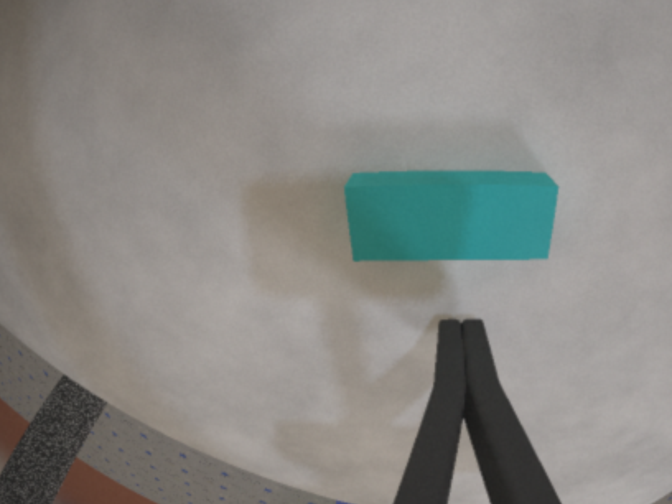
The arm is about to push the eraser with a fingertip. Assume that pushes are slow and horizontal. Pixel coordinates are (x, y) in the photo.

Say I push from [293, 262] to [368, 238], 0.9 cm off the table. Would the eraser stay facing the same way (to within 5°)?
Yes.
